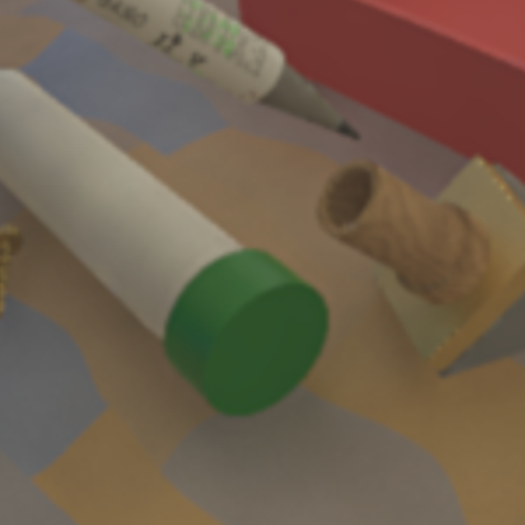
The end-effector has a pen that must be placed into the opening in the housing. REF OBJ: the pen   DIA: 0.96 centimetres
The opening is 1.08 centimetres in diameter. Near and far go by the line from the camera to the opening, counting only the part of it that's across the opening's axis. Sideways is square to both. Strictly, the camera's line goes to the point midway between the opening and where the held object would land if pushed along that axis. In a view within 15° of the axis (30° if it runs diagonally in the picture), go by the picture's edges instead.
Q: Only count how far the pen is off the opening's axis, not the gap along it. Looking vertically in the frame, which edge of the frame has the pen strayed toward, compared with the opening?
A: The top edge
